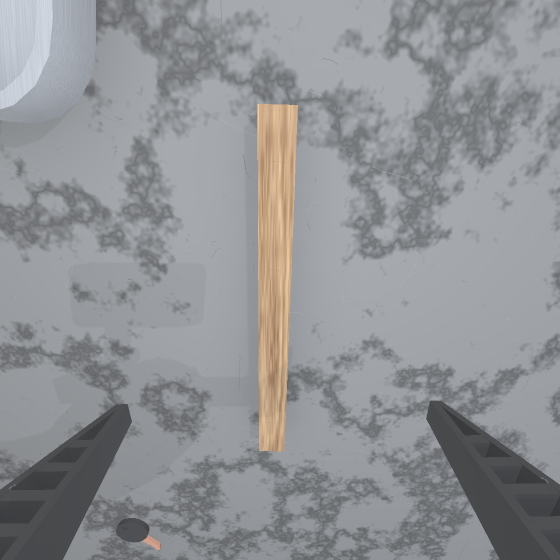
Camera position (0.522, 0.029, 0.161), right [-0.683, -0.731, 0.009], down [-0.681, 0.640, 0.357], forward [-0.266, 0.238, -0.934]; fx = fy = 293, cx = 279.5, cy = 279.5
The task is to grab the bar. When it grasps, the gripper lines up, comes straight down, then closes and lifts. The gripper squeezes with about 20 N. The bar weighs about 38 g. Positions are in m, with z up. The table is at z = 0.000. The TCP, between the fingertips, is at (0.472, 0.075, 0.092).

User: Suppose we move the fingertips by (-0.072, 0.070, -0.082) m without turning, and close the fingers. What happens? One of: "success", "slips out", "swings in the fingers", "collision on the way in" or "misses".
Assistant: success

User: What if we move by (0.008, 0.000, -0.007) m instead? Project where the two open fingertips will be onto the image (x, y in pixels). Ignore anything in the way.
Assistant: (119, 380) and (403, 377)

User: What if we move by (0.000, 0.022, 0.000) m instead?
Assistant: (88, 449) and (369, 446)

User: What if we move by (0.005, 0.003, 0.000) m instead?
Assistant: (110, 409) and (410, 406)
